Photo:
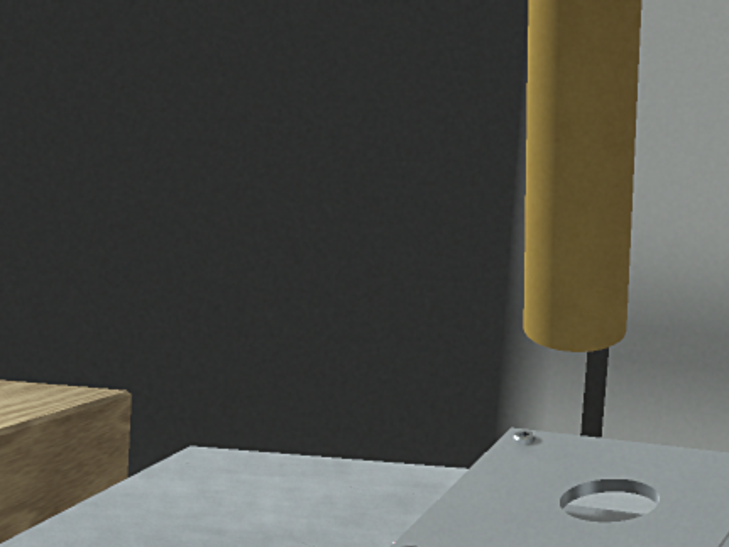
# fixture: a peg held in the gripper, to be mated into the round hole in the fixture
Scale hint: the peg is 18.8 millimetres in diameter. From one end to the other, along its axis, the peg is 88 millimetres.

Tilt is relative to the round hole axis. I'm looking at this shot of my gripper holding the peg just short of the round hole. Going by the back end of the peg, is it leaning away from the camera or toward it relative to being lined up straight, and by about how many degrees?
Toward the camera, 6.3°

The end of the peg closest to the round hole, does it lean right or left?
It leans left.

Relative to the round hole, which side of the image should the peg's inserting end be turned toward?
Right

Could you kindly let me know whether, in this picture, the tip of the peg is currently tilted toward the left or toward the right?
The tip is tilted toward the left.

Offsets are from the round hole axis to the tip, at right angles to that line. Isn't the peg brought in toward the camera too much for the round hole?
No

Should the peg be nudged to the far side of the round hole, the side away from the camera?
No

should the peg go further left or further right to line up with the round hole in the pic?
further right

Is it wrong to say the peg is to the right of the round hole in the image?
Yes

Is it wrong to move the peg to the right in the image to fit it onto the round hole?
No
